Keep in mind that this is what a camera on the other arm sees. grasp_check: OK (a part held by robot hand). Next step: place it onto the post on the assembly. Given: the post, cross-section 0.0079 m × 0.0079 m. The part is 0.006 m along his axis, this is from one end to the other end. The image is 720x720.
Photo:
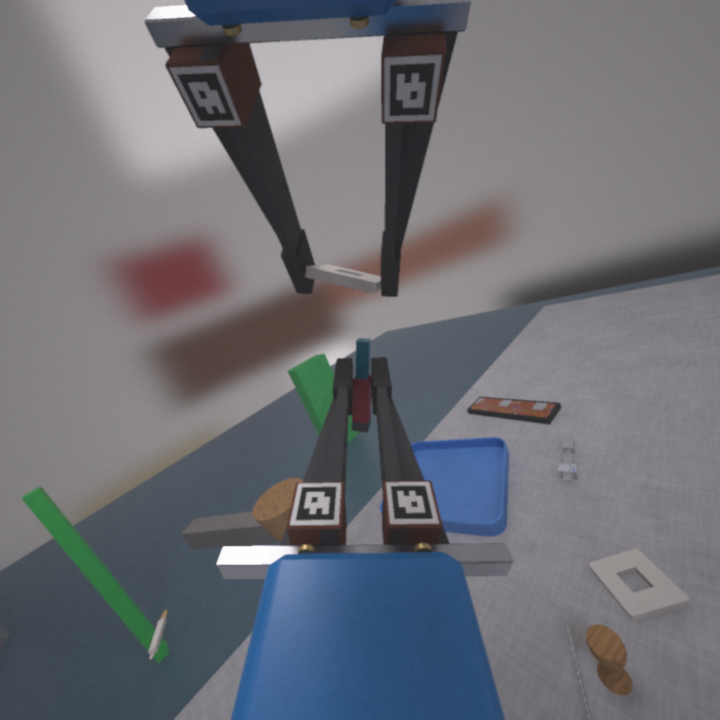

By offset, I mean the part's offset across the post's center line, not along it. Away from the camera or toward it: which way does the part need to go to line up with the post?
toward

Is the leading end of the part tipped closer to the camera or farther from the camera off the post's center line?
farther

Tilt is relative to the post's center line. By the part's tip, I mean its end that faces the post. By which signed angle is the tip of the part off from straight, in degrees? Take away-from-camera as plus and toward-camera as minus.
+2°

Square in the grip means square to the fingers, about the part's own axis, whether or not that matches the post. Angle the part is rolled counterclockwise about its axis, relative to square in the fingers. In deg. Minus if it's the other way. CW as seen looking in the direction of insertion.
-6

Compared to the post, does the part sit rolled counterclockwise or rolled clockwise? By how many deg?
clockwise, 1°

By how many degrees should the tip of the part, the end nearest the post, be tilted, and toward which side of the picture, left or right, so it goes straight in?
10° to the right

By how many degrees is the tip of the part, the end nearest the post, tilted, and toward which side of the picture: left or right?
10° to the left

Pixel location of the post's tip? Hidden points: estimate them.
(363, 339)

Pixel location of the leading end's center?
(348, 282)

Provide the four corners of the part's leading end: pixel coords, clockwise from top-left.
(303, 276), (327, 273), (385, 286), (373, 293)

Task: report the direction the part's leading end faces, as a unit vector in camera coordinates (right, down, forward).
[-0.20, 0.91, 0.36]

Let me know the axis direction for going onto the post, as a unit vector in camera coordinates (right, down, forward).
[-0.02, 0.94, 0.34]

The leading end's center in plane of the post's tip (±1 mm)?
no

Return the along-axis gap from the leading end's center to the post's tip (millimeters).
34 mm

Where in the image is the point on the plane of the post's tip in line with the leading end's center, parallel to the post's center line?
(347, 334)

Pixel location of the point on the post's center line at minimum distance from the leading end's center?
(364, 284)

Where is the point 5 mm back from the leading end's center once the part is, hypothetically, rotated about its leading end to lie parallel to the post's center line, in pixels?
(348, 274)
